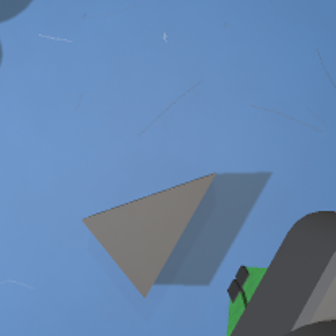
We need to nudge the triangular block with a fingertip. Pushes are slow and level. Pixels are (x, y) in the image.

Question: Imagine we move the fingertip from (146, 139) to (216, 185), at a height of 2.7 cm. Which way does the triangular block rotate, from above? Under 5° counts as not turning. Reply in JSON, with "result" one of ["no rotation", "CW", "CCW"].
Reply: {"result": "CW"}
